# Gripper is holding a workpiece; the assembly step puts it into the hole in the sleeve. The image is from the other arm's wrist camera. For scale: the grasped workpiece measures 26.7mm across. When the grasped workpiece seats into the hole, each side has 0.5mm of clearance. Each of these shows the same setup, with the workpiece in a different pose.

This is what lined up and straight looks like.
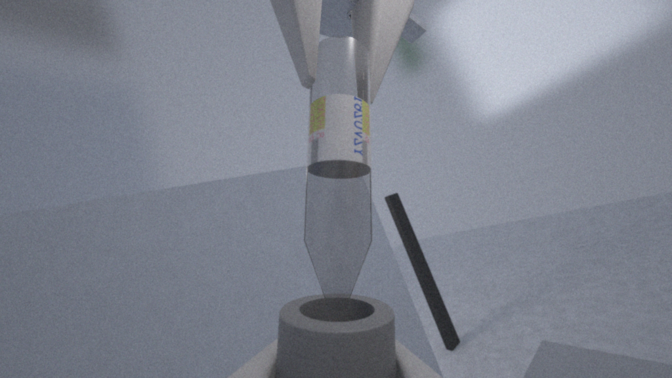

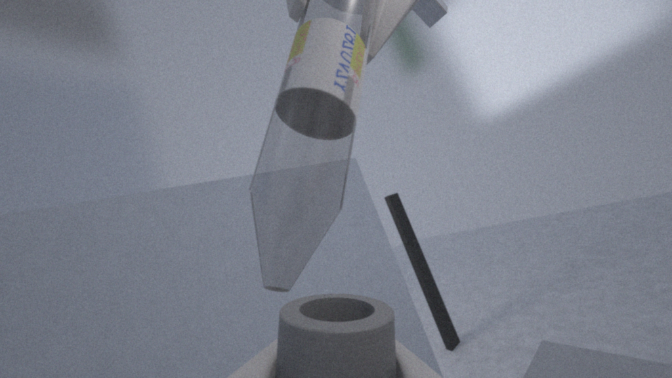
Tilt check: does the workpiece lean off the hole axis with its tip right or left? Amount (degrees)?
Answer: 9° left

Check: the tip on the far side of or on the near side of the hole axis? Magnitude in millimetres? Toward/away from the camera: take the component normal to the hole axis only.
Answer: 24.9 mm to the near side

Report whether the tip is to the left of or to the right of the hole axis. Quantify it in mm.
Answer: 18.5 mm left

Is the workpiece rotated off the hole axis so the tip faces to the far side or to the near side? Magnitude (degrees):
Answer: 5° to the near side

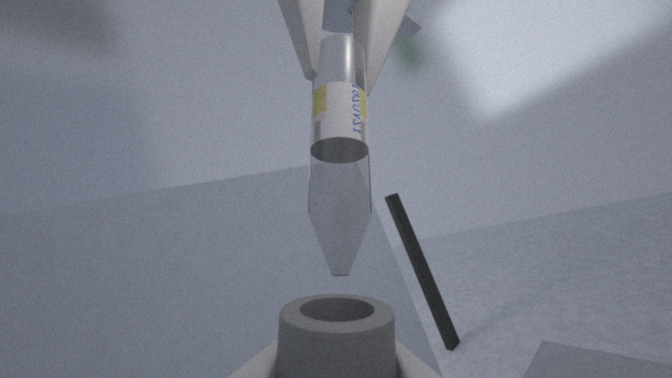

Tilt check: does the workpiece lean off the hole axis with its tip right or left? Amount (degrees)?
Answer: 1° right

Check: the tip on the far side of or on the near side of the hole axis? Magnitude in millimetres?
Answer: 2.2 mm to the far side

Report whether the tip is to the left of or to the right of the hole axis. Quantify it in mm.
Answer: 1.1 mm right

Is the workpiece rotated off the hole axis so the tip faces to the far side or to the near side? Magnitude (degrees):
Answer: 4° to the near side

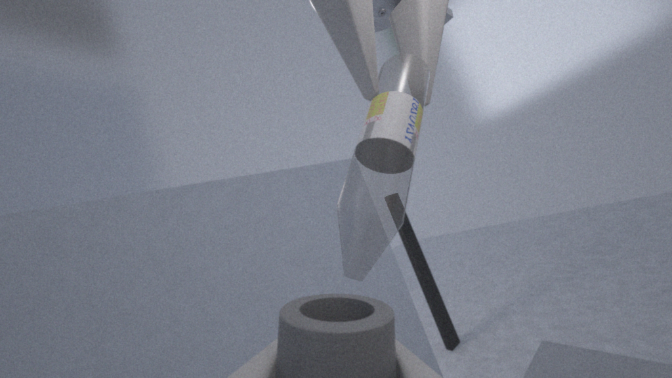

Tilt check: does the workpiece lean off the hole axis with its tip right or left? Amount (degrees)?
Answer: 15° left

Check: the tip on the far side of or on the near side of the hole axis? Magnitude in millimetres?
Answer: 5.5 mm to the near side

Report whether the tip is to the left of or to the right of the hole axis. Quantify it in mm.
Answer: 5.7 mm right

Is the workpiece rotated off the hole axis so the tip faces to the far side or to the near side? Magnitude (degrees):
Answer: 13° to the near side

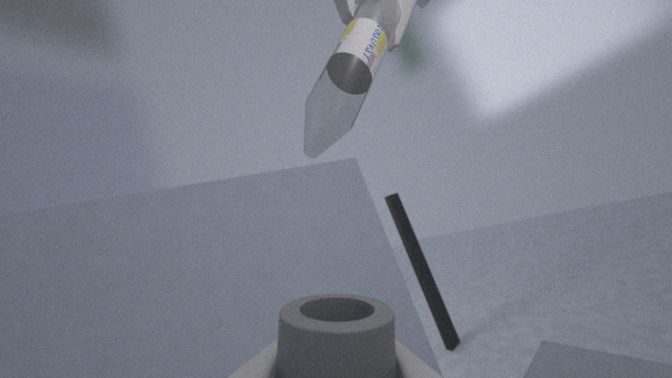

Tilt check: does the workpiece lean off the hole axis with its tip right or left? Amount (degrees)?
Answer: 22° left

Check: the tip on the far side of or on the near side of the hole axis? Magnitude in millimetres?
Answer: 14.0 mm to the far side

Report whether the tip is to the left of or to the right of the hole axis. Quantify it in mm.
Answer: 13.1 mm left

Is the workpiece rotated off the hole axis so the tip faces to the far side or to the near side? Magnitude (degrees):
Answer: 5° to the near side

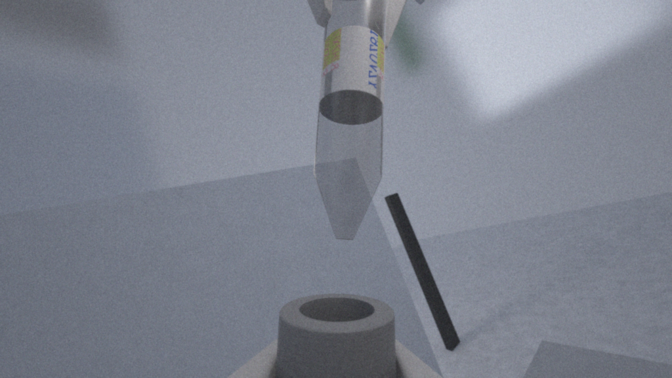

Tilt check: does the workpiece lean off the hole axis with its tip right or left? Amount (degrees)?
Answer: 2° left

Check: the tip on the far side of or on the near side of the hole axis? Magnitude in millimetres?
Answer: 3.6 mm to the near side

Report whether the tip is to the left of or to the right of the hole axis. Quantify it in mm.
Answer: 2.5 mm right

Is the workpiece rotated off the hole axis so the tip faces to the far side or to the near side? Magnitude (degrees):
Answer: 2° to the far side

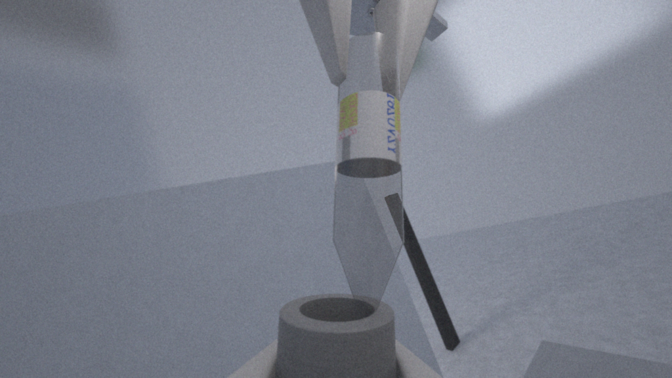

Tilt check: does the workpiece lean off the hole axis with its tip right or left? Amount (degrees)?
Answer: 1° left

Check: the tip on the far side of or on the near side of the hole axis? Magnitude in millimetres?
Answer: 2.3 mm to the near side

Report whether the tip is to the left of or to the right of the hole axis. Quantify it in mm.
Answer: 10.9 mm right

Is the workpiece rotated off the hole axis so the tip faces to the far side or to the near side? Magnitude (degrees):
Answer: 1° to the near side
